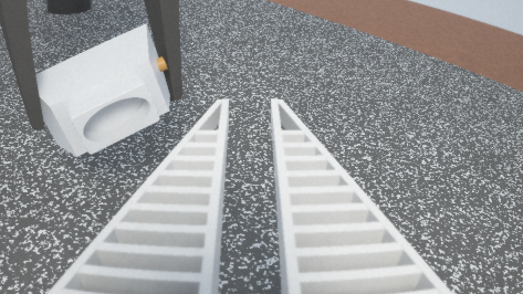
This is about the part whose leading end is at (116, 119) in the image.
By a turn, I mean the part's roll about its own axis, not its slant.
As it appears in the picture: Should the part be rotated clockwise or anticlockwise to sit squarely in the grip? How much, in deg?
Clockwise, 20 degrees
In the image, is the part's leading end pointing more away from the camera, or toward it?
Toward
